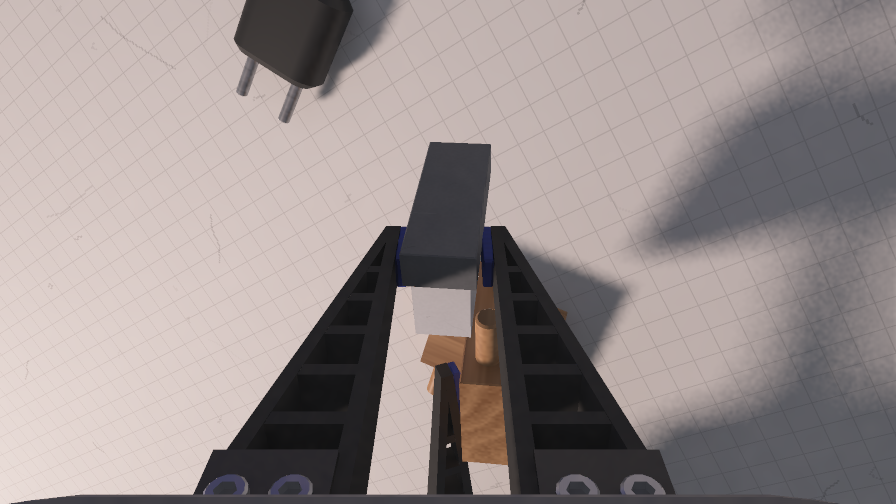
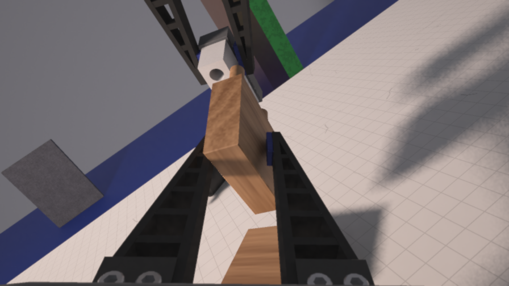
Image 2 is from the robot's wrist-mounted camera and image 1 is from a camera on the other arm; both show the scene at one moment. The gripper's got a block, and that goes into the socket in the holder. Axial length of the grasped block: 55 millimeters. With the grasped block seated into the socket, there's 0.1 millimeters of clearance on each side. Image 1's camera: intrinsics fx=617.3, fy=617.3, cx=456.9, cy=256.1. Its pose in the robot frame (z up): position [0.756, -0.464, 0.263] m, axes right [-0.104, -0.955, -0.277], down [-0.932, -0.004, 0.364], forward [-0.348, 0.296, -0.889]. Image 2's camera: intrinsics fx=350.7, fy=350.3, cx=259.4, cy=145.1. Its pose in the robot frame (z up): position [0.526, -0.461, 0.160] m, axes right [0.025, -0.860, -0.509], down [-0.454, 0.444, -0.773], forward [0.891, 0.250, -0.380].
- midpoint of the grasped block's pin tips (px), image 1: (493, 276)
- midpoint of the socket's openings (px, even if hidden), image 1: (453, 274)
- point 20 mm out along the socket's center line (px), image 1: (455, 326)
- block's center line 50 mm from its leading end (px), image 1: (491, 388)
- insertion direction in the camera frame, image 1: [-0.02, -0.75, -0.66]
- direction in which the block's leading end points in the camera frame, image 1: [-0.03, -0.74, -0.67]
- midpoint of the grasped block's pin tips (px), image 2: (250, 92)
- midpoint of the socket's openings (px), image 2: (230, 96)
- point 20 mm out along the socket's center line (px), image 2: (227, 124)
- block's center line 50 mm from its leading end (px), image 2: (247, 173)
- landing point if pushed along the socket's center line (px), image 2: (250, 92)
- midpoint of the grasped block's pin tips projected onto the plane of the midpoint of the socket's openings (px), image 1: (493, 274)
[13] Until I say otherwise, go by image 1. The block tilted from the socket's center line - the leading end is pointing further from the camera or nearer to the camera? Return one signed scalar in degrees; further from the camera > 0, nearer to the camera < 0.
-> -0.9
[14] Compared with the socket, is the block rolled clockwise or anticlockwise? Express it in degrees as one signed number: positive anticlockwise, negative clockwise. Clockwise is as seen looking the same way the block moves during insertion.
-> 0.3
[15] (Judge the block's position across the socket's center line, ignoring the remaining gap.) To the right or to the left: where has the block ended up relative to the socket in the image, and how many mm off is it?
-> To the right, 10.5 mm
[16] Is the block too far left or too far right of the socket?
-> right
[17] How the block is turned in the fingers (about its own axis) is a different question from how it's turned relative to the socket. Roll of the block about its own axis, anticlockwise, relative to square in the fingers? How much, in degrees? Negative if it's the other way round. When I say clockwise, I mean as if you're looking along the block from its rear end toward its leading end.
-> 24.5
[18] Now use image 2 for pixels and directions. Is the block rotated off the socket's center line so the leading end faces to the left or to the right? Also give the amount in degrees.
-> left, 0.6°
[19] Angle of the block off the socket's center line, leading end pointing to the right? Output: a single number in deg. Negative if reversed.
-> -0.6
